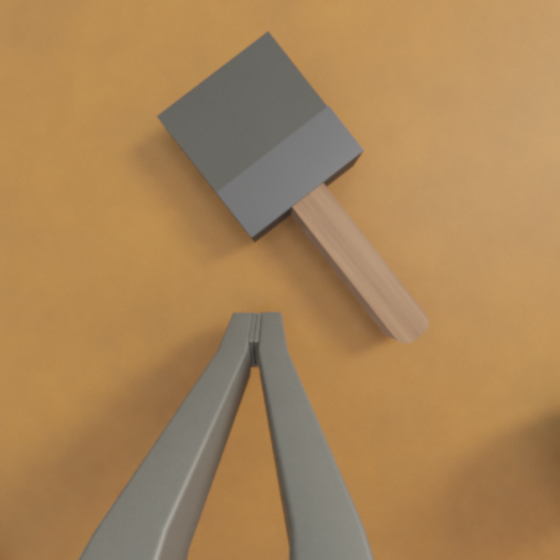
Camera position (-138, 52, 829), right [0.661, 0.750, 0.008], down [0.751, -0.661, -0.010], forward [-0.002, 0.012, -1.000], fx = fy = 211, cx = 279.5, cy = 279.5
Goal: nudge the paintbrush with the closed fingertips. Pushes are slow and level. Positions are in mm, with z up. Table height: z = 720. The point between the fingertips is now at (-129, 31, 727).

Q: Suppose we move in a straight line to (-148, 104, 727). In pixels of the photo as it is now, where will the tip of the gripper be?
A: (344, 196)

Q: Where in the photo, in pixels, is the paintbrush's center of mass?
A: (291, 181)

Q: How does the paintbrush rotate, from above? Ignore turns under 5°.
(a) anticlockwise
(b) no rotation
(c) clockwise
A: a

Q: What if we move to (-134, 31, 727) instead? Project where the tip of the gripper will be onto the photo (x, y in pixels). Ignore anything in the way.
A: (252, 317)

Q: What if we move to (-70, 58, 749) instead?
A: (411, 407)
